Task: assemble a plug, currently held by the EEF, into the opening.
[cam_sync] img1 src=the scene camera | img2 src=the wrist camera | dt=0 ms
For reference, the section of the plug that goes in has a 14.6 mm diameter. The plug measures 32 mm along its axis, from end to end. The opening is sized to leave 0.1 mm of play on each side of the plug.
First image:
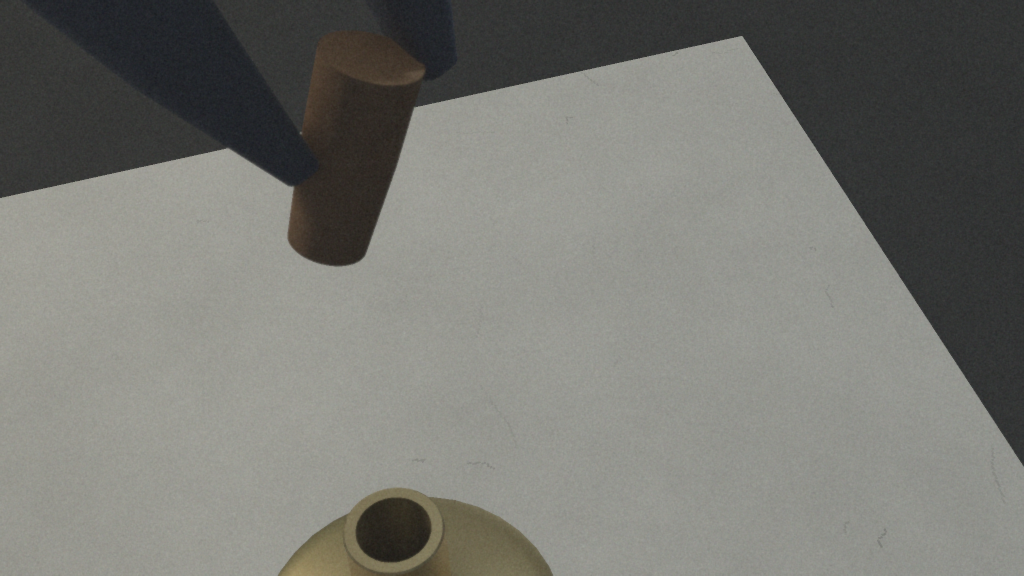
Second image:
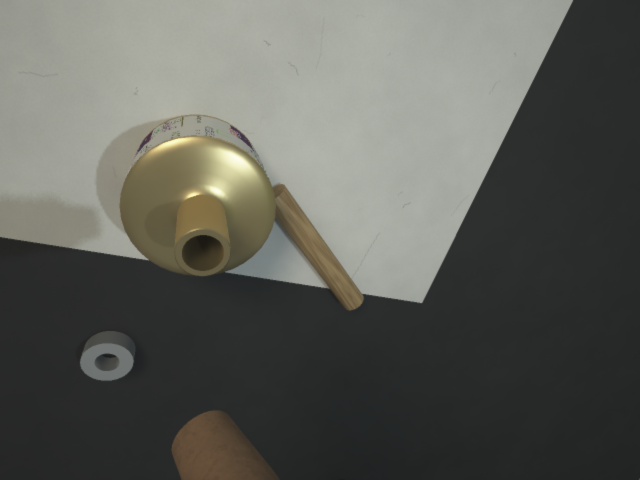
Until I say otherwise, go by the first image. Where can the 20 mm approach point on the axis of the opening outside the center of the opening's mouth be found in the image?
(382, 470)

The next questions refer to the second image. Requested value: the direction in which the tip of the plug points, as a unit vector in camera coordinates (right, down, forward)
[-0.60, -0.37, 0.71]

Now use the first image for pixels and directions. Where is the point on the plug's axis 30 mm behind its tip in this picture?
(368, 70)

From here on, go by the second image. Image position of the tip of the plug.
(202, 436)

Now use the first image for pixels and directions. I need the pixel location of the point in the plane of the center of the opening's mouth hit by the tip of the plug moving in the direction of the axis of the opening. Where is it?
(382, 525)

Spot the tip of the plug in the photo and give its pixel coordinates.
(327, 242)

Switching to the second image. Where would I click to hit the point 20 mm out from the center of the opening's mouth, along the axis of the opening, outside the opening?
(204, 282)

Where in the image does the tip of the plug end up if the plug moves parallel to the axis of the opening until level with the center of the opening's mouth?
(198, 248)

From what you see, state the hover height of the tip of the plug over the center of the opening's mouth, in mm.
80 mm

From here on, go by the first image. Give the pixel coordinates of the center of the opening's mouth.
(393, 529)

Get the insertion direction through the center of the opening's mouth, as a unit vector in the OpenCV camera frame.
[0.04, 0.67, 0.74]

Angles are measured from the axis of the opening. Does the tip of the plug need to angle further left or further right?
Further right

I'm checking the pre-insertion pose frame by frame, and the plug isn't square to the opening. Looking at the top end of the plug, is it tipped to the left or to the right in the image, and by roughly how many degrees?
To the right, about 20°

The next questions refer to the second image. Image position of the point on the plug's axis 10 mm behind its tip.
(224, 475)

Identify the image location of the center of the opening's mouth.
(203, 253)

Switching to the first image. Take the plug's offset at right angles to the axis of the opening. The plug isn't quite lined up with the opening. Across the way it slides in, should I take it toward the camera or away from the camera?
toward

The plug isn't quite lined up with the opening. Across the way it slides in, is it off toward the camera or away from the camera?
away

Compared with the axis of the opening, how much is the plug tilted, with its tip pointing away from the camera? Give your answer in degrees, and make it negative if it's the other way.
-9

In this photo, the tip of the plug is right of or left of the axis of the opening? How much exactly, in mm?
Left, 2 mm
